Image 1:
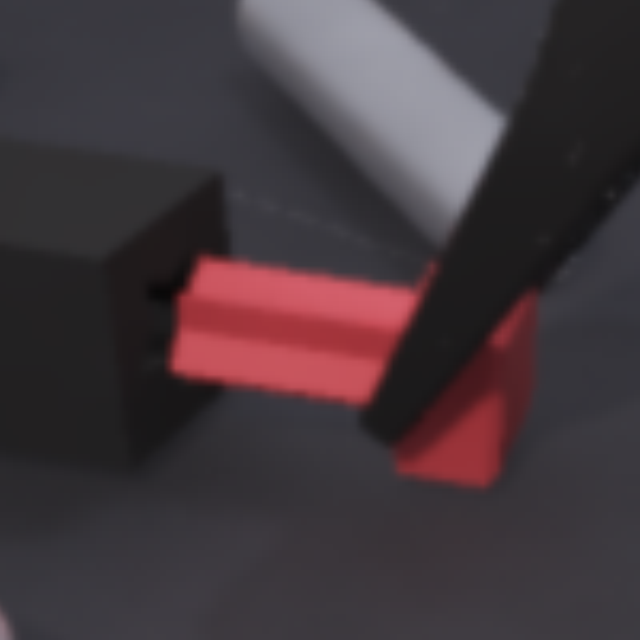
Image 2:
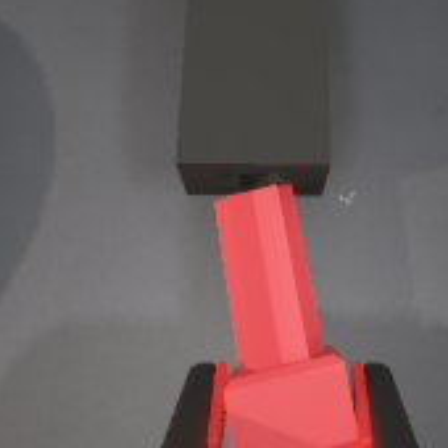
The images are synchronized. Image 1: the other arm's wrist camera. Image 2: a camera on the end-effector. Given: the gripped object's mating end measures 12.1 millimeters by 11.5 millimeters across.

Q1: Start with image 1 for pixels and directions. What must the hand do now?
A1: Swing the gripped object's back end 14° to the near side, pivoting on its leading end. Then push it straight in.
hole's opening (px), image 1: [177, 319]
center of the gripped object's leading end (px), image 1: [191, 323]
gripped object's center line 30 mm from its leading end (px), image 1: [491, 371]
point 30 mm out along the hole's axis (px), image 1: [454, 363]
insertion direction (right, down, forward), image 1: [-0.95, -0.15, 0.26]
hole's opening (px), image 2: [254, 181]
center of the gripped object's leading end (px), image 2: [252, 192]
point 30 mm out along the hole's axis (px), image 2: [248, 421]
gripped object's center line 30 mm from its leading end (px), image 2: [293, 427]
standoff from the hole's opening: 2 mm
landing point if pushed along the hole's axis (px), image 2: [252, 181]
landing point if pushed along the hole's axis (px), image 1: [176, 320]

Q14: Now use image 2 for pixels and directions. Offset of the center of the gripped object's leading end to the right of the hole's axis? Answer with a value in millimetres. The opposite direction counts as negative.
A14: 0
